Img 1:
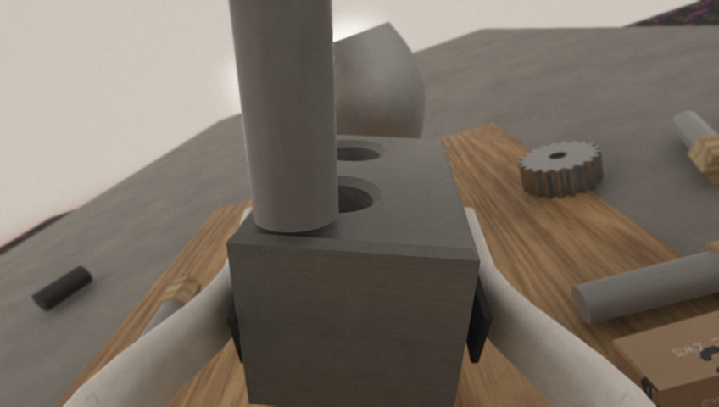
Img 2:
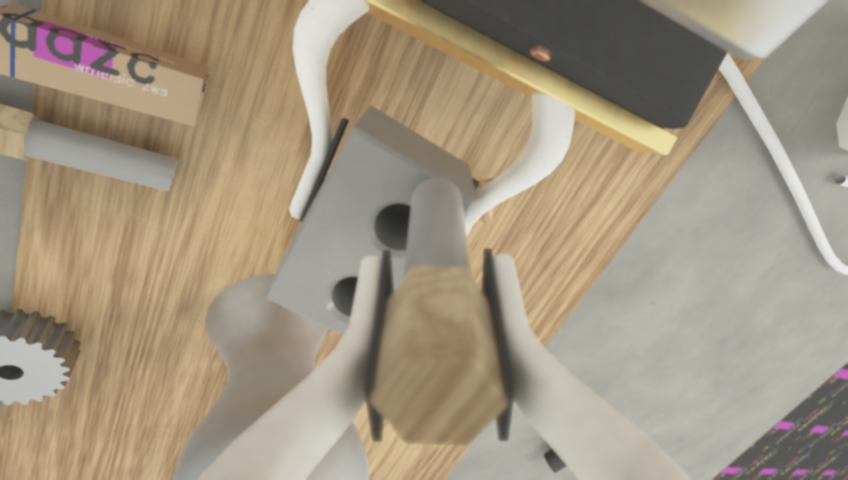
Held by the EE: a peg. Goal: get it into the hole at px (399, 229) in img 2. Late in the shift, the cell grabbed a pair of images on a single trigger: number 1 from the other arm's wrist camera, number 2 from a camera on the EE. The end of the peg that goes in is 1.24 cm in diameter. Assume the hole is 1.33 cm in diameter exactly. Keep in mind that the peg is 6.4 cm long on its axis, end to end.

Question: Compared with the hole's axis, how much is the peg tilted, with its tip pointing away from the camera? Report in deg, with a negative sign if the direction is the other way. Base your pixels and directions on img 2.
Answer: -4.2
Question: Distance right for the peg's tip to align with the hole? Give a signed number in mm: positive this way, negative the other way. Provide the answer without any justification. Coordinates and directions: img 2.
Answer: -9
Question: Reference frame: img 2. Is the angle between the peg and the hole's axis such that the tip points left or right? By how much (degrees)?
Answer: left, 0.3°
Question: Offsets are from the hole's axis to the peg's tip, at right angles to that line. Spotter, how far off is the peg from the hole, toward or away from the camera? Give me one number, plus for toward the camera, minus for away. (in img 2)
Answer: +9 mm
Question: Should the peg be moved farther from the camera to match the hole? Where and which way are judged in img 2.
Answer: Yes
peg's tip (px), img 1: (296, 214)
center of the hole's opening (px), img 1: (335, 192)
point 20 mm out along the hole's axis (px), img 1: (334, 73)
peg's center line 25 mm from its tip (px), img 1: (283, 29)
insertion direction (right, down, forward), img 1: [-0.02, 0.90, 0.43]
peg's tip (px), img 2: (436, 201)
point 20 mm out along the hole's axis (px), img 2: (393, 265)
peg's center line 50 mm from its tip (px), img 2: (438, 334)
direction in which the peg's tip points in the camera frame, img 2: [0.02, -0.48, 0.88]
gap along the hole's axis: 1 mm
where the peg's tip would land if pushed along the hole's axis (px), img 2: (436, 199)
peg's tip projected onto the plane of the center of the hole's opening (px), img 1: (297, 222)
